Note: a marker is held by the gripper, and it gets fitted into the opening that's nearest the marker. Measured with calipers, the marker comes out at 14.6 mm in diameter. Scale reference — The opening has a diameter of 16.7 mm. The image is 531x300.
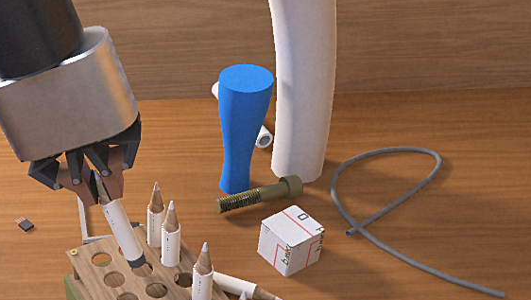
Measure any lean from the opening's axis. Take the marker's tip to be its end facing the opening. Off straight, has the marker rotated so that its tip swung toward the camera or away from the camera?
Toward the camera
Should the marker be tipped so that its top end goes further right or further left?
right
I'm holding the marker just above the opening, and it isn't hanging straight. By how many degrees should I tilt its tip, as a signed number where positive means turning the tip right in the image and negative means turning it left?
-19°
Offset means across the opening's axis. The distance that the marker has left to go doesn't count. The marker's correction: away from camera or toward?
Away from the camera.
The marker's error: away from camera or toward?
Toward the camera.
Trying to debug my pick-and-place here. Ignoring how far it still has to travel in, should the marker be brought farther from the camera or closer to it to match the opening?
Farther
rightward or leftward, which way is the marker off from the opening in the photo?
leftward
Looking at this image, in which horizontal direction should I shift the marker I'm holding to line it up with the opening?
To the right.
